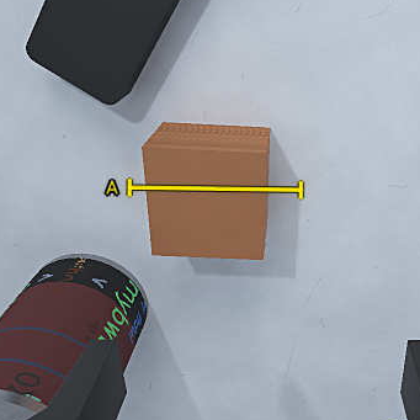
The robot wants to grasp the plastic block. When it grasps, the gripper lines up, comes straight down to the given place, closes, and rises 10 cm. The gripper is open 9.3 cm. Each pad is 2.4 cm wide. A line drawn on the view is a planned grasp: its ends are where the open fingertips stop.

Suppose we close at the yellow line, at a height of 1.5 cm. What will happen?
It's held firmly, and lifts cleanly.
